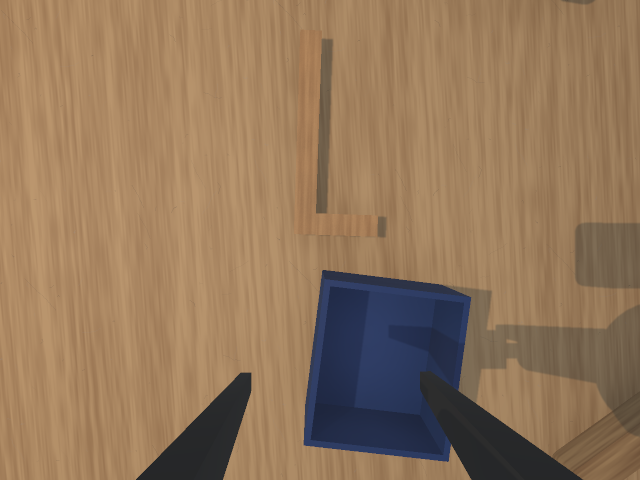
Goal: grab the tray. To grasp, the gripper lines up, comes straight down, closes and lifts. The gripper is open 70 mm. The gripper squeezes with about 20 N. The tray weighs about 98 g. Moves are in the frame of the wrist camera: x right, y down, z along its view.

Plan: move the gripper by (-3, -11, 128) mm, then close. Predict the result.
It's held firmly, and lifts cleanly.

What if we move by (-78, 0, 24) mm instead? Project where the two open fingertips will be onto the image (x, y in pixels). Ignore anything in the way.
(96, 362) and (243, 361)

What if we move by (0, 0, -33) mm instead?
(233, 418) and (446, 417)

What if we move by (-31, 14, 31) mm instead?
(201, 386) and (342, 385)

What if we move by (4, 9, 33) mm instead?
(271, 373) and (410, 372)
